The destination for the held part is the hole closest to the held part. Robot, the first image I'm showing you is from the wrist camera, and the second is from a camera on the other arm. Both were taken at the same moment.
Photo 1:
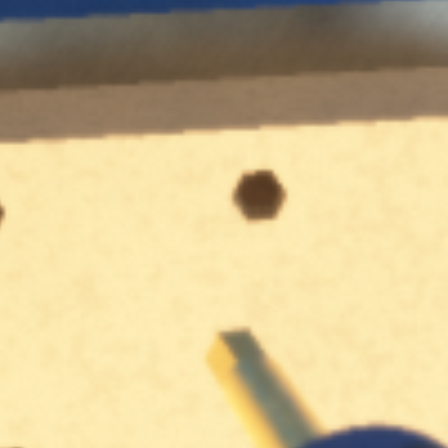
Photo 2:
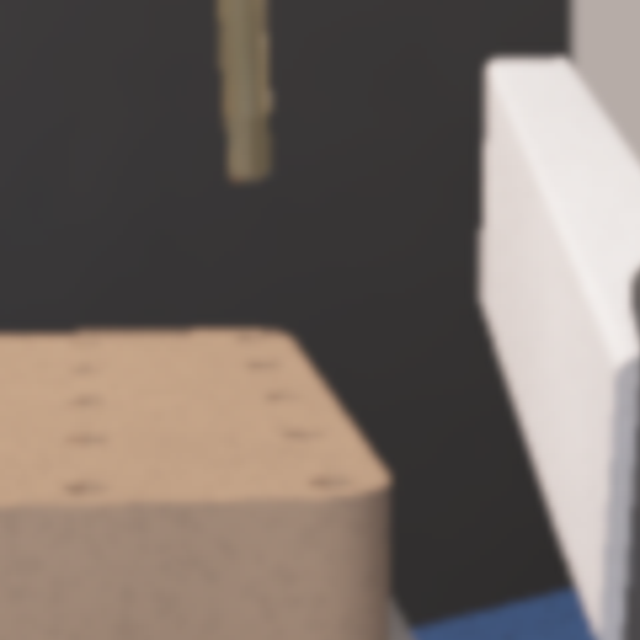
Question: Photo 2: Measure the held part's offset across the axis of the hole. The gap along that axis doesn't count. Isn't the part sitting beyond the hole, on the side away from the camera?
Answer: Yes
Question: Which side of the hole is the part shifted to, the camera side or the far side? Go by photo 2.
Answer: The far side, 4 mm.
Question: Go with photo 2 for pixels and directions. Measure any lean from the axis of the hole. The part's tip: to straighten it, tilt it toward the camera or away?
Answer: Toward, by 12°.
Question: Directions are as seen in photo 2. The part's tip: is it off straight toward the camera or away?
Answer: Away, by 12°.
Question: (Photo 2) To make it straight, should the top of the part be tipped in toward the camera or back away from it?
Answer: It should be tipped 12 degrees back away from the camera.
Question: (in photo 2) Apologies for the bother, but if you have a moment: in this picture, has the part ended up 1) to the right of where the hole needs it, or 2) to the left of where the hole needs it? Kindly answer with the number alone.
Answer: 2
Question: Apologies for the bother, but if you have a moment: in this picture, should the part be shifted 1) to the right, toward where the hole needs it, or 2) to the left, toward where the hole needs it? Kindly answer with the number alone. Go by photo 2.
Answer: 1
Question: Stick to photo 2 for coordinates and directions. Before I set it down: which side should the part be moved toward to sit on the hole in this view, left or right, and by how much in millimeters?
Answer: Right, 8 millimeters
